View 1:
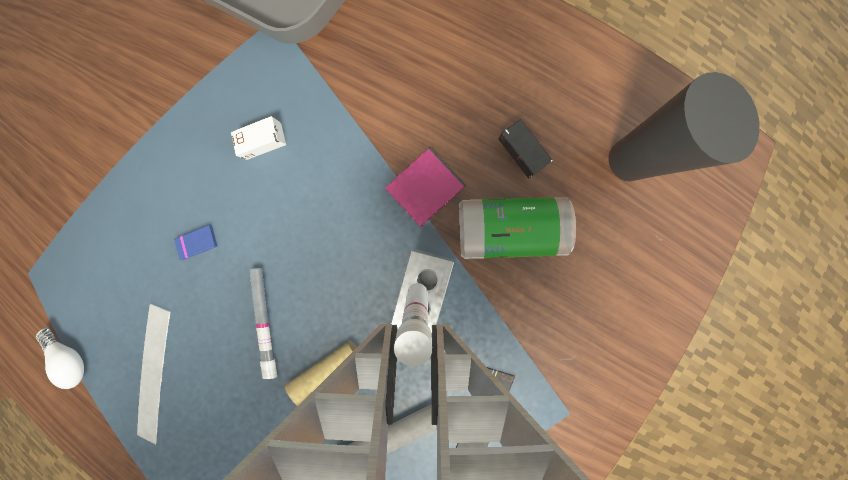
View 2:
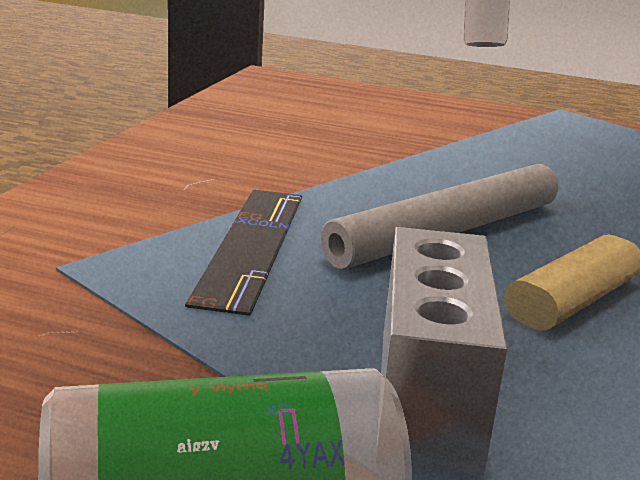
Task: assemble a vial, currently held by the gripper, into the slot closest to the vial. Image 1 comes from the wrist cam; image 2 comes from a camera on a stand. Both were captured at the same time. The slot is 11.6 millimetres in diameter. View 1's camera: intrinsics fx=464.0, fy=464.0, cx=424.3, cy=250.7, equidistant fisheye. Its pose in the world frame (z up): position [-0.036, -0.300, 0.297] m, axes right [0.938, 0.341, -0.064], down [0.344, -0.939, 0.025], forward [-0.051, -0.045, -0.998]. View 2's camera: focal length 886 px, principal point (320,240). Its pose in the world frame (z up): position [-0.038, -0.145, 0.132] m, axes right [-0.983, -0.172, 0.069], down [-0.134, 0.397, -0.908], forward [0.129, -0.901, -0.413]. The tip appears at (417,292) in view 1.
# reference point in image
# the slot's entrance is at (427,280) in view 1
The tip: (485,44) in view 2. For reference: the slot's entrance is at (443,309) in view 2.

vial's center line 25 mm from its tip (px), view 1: (416,306)
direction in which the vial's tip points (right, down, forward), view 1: [0.00, -0.12, 0.99]
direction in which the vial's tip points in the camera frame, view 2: [0.01, 0.94, 0.34]
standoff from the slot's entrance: 61 mm
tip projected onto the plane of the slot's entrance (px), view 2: (446,310)
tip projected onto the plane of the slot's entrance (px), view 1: (425,280)
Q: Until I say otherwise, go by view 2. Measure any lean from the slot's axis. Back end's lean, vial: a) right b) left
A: b
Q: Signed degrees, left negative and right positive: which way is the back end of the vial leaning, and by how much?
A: -5°
